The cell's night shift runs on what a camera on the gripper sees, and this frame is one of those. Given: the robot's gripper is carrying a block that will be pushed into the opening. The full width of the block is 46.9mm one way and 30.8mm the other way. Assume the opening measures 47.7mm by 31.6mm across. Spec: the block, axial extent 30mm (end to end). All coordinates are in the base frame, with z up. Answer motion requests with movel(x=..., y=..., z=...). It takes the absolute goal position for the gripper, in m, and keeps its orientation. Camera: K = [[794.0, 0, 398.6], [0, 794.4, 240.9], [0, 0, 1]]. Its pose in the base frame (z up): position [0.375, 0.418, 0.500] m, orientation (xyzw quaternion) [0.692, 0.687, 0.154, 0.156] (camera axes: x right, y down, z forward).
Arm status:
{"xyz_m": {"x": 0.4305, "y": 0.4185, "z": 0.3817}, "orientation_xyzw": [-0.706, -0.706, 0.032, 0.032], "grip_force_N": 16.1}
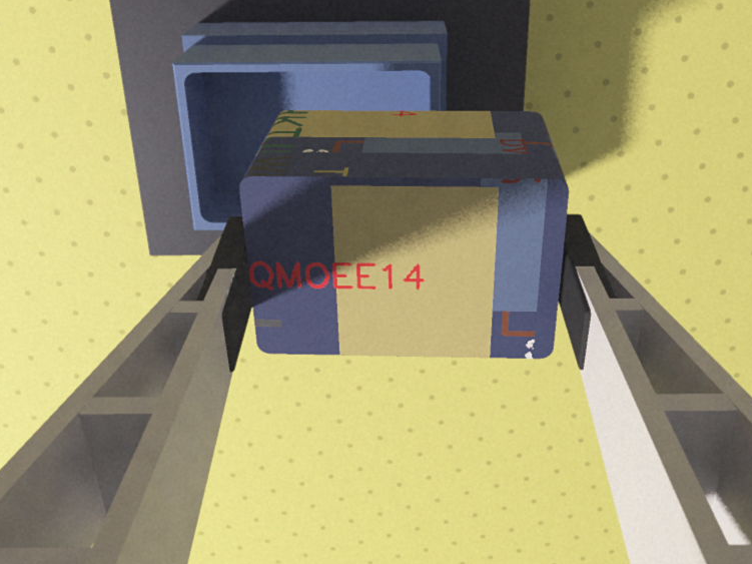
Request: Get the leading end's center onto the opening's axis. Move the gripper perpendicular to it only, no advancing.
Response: movel(x=0.4278, y=0.3991, z=0.3817)
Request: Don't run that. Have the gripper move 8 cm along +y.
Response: movel(x=0.4305, y=0.4985, z=0.3817)
